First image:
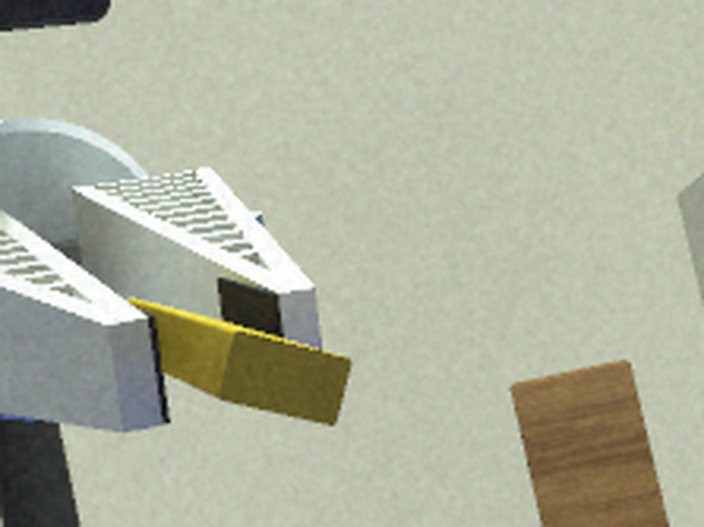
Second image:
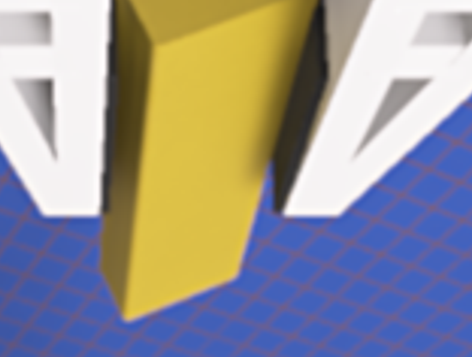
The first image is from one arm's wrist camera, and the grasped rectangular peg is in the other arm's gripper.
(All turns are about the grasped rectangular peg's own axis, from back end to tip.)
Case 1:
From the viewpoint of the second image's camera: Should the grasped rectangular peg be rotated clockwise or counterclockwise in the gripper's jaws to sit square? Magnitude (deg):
24° clockwise

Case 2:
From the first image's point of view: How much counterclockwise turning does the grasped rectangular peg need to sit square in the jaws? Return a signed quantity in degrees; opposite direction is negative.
24
